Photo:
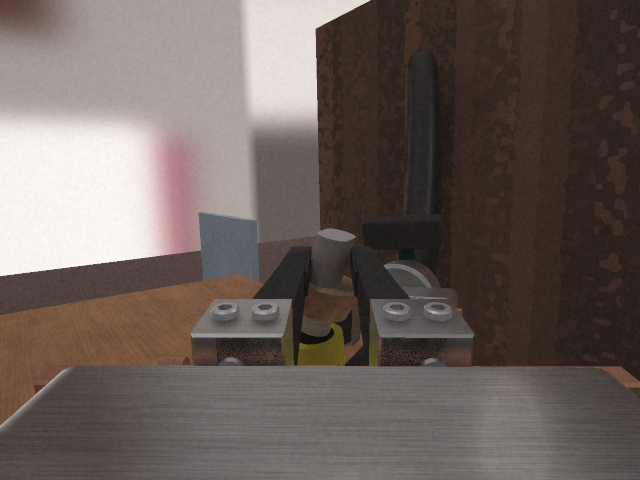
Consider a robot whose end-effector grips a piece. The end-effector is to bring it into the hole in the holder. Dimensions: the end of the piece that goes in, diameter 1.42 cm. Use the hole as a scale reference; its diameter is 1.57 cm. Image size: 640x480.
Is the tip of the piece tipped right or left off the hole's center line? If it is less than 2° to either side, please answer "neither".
Left

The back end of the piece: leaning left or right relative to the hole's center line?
Right

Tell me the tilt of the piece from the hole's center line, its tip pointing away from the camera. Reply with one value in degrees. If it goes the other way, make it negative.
-0.4
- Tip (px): (313, 328)
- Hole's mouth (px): (314, 334)
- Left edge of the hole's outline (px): (296, 336)
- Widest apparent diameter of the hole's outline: 37 px
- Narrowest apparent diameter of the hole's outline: 18 px
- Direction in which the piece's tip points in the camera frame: [-0.23, 0.95, 0.23]
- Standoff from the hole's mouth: 2.4 mm
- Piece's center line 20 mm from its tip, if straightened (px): (307, 284)
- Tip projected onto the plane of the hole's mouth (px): (313, 333)
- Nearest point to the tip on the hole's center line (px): (313, 329)
